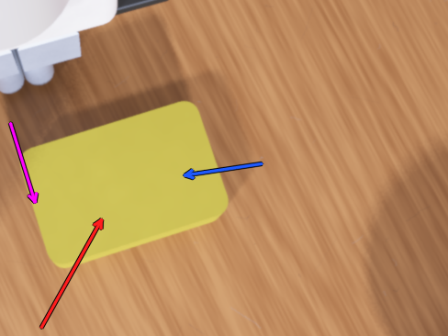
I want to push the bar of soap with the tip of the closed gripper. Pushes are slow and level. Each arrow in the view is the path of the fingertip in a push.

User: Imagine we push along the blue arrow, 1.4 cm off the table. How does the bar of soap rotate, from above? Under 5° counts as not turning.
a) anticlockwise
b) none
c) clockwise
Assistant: b

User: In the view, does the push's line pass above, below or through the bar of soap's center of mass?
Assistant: Through it

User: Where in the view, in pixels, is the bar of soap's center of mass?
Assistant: (123, 186)

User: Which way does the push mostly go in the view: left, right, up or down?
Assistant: left

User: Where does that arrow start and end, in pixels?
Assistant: From (261, 163) to (185, 175)
